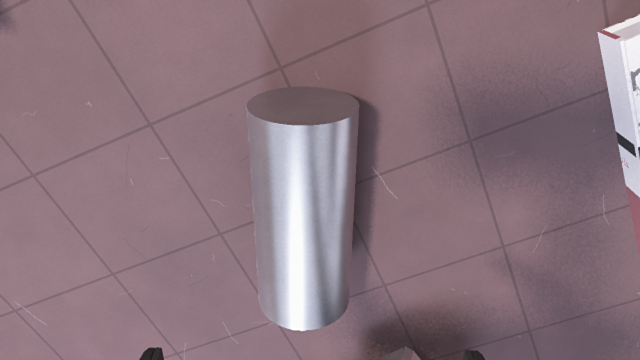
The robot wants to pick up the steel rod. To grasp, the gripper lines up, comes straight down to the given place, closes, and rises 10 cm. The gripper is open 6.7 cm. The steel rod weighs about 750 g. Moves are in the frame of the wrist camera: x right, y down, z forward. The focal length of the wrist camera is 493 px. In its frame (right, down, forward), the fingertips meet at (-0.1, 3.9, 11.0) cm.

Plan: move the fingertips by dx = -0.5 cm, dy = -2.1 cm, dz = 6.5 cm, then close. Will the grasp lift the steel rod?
No

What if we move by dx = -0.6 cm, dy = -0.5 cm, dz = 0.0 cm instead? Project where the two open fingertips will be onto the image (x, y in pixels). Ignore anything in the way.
(136, 329) and (435, 331)

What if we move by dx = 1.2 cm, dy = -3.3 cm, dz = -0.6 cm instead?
(212, 208) and (529, 212)

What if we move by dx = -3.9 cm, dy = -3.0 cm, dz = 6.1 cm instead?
(106, 205) and (299, 207)
